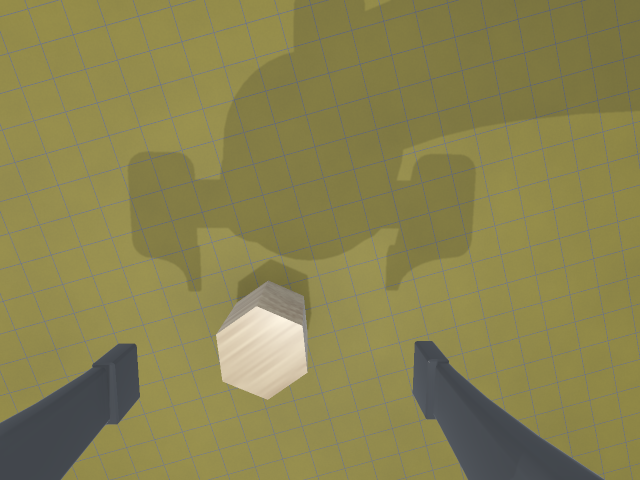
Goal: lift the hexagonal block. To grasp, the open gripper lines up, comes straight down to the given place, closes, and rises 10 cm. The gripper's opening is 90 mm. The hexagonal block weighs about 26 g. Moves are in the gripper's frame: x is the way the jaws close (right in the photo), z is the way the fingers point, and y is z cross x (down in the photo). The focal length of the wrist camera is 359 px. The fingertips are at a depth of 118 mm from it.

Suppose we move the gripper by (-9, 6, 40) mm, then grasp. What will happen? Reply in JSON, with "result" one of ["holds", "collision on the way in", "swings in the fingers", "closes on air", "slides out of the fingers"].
{"result": "holds"}
